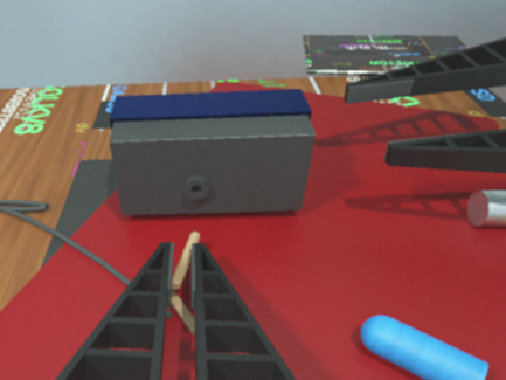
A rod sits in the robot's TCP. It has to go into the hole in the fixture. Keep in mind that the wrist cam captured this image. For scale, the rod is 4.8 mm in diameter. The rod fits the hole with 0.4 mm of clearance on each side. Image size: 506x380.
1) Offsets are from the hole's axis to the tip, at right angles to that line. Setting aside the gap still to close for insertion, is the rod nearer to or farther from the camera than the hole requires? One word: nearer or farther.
farther
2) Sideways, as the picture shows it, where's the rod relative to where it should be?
Too far left
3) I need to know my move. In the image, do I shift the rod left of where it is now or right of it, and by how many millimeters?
Right of it, 1 mm
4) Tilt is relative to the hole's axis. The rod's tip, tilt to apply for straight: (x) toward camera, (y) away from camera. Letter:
x
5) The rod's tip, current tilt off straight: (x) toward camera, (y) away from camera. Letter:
y
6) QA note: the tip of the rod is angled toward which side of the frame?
Right
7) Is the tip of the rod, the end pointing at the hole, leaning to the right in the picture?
Yes
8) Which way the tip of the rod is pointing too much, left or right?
It points too much to the right.
